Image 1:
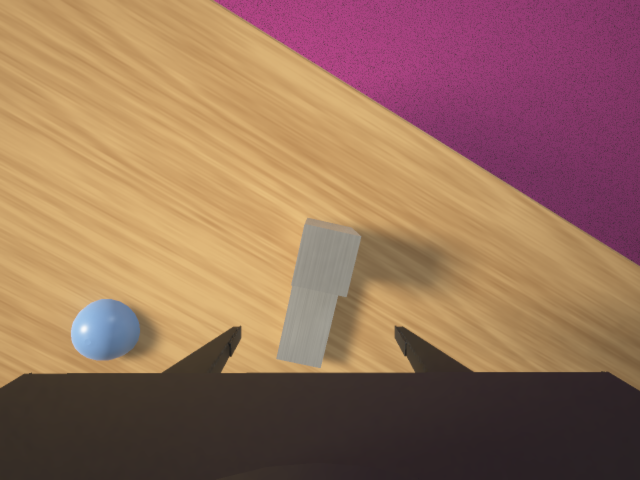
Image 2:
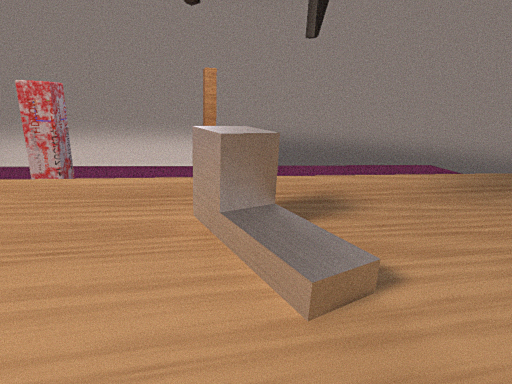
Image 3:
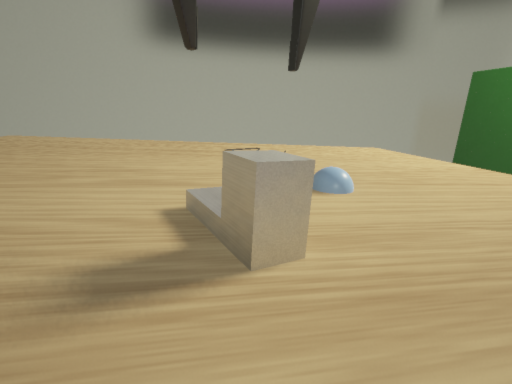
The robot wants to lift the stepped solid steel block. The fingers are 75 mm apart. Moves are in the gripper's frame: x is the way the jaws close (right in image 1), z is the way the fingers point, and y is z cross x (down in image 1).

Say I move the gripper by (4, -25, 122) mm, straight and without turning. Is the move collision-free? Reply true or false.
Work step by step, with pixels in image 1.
Path of the gripper's tip: (318, 331) to (322, 244)
Height above the table: 111 mm to -11 mm
After 114 mm, a finger hits the table at (369, 245).
Answer: false
